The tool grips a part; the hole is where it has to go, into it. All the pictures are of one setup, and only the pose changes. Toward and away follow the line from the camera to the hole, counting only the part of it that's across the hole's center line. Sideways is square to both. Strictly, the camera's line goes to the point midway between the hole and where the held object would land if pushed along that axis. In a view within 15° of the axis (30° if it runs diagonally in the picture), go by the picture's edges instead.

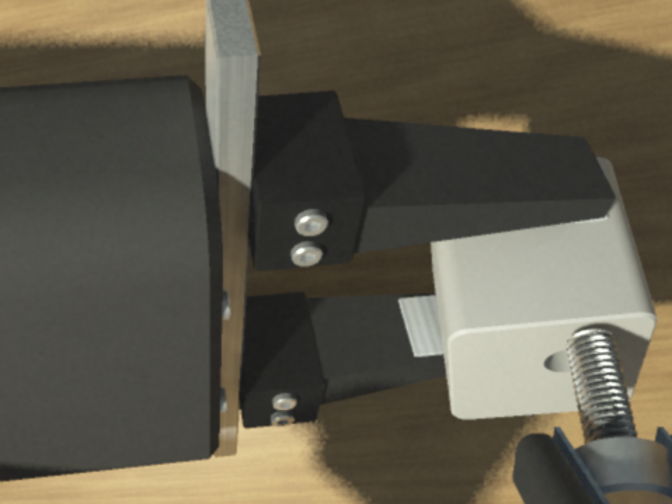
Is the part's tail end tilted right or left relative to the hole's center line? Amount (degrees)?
left, 1°
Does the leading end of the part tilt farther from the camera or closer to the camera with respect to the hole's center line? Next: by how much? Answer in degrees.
farther, 6°
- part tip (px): (589, 341)
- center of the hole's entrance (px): (569, 360)

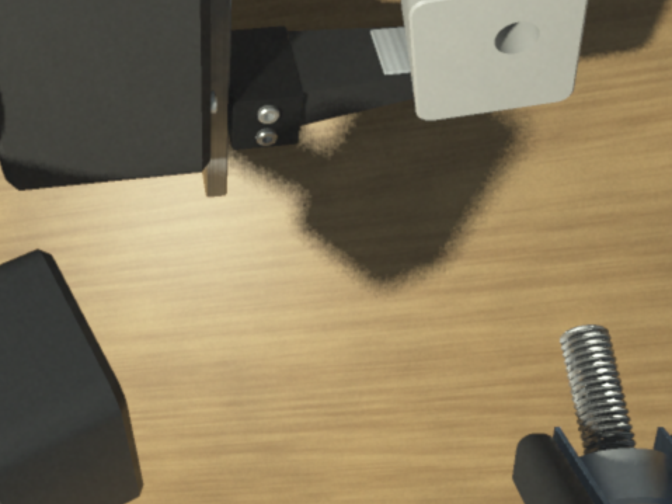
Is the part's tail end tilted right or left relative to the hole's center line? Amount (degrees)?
0°
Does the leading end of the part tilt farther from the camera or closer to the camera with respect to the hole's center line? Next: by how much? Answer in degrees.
0°
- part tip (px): (583, 334)
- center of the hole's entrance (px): (516, 38)

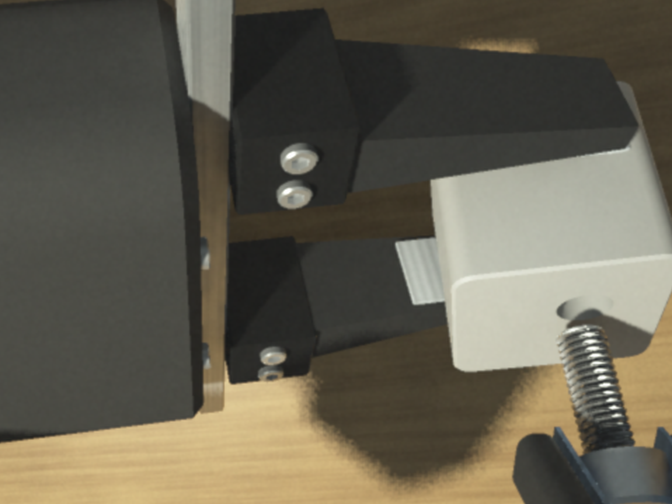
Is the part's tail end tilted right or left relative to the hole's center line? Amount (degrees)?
right, 1°
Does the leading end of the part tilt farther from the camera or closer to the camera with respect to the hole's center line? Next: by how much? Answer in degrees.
farther, 1°
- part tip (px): (580, 335)
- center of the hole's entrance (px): (584, 307)

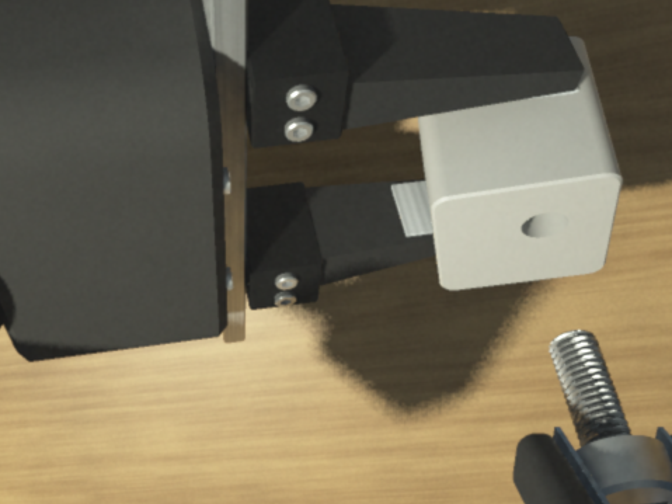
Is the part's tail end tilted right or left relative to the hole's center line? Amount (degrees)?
right, 6°
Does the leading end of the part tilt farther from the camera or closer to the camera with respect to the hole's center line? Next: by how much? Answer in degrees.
farther, 9°
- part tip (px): (572, 342)
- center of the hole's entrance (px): (544, 225)

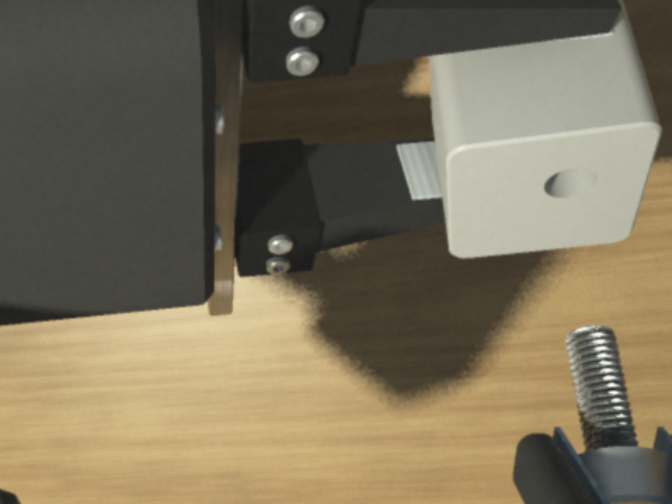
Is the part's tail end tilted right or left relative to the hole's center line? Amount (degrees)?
left, 1°
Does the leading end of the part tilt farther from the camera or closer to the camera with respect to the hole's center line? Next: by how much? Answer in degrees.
farther, 2°
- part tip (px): (589, 335)
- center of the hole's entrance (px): (570, 183)

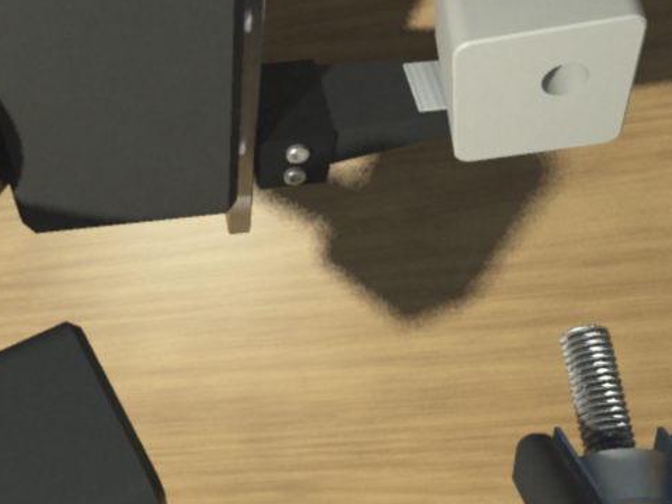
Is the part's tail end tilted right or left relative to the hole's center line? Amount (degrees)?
0°
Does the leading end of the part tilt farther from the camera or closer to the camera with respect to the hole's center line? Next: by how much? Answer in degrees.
0°
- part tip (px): (584, 334)
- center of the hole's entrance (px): (565, 79)

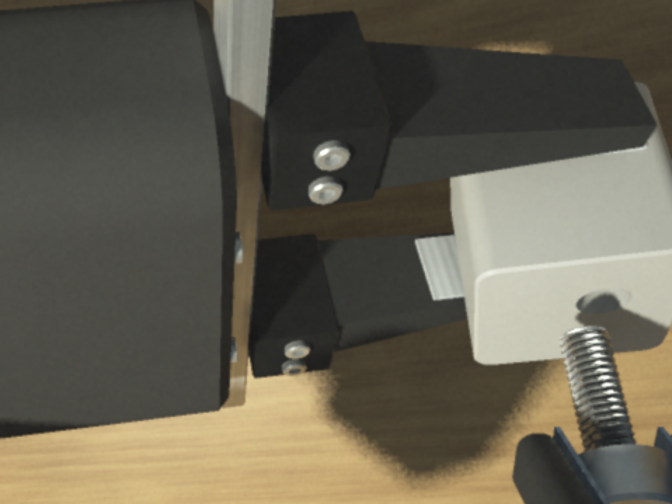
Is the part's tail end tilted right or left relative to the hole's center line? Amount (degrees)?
right, 1°
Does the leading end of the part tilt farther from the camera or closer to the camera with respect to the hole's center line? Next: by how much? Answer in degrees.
farther, 3°
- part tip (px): (583, 336)
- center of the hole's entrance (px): (603, 301)

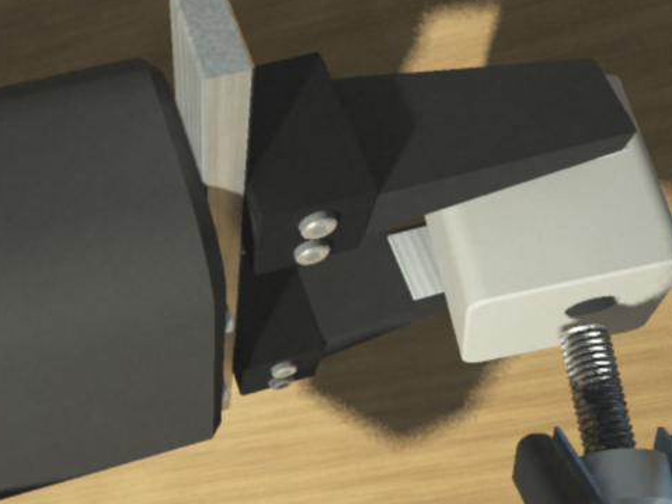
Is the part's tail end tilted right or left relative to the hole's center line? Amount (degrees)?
left, 4°
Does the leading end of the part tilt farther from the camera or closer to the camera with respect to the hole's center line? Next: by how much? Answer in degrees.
farther, 10°
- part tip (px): (583, 334)
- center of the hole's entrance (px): (591, 306)
